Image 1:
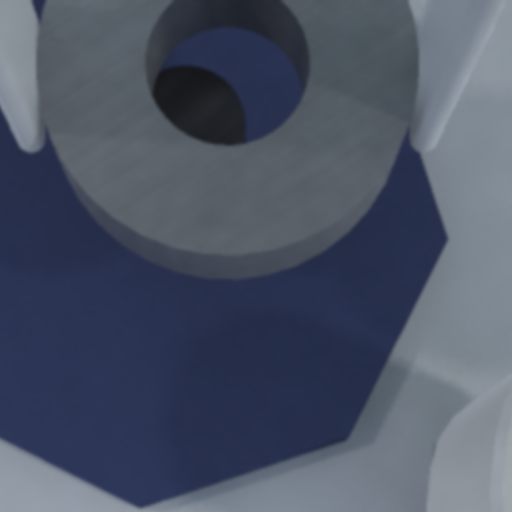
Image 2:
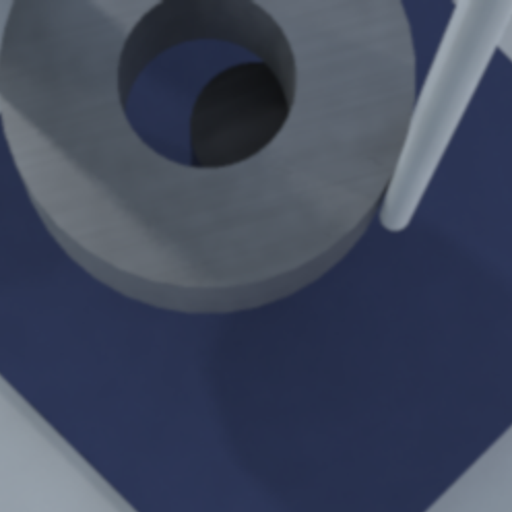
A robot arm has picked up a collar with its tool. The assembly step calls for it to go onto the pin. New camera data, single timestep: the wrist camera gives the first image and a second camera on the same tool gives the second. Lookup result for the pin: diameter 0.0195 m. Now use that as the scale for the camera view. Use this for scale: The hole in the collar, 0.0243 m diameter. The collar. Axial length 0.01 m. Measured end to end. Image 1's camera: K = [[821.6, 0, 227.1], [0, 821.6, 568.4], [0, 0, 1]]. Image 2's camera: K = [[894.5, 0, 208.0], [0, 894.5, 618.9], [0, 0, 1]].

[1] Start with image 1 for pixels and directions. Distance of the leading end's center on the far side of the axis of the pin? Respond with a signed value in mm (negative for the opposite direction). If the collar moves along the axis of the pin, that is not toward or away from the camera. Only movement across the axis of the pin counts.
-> 2.2
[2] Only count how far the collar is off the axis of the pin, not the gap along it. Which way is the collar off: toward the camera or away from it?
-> Away from the camera, 2.2 mm.
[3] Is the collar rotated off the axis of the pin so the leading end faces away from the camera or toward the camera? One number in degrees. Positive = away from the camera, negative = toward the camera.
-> 0.0
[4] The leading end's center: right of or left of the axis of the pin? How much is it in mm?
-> 6.9 mm right
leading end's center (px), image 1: (227, 103)
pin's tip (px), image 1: (185, 125)
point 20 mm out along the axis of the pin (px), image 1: (178, 47)
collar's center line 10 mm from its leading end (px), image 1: (227, 64)
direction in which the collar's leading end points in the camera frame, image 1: [0.00, 0.00, 1.00]
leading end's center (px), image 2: (207, 121)
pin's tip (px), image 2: (255, 127)
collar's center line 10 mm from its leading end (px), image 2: (206, 80)
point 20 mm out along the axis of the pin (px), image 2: (263, 40)
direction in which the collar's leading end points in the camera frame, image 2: [0.00, 0.00, 1.00]
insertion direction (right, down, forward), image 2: [0.00, 0.00, 1.00]
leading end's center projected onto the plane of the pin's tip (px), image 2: (207, 129)
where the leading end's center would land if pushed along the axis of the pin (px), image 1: (227, 110)
